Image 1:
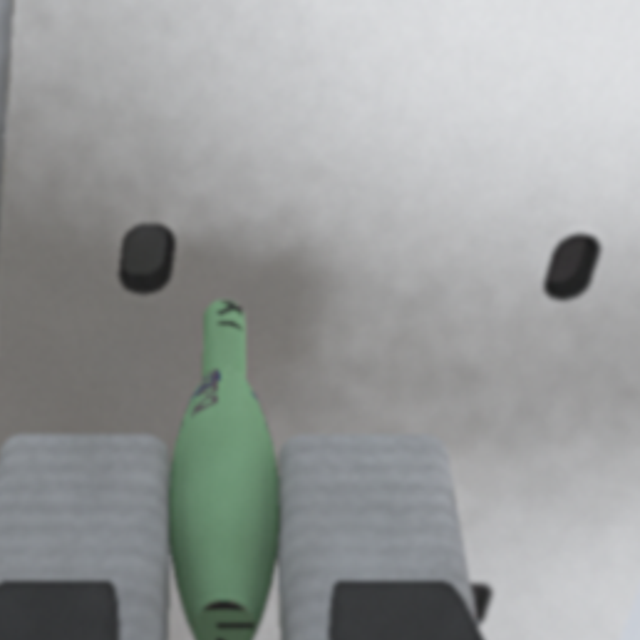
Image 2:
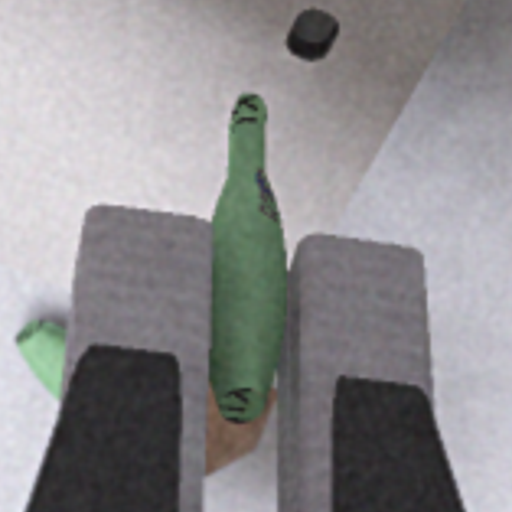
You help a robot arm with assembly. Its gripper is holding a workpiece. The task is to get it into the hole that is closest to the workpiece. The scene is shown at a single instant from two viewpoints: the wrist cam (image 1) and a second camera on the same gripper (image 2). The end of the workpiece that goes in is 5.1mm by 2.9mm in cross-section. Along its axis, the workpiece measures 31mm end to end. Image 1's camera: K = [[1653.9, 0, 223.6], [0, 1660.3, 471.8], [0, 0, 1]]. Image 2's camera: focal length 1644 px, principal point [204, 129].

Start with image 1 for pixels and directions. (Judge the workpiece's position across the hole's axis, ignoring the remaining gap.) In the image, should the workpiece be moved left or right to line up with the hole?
Left
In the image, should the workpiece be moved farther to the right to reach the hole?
No
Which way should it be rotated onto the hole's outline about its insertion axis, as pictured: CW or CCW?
CW
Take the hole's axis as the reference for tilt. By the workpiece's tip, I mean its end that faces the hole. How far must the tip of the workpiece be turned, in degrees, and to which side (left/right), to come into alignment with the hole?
9.3 degrees, left
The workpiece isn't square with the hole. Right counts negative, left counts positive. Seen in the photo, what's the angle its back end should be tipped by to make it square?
-9.3°
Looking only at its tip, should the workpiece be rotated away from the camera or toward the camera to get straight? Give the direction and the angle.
Toward the camera, 3.8°
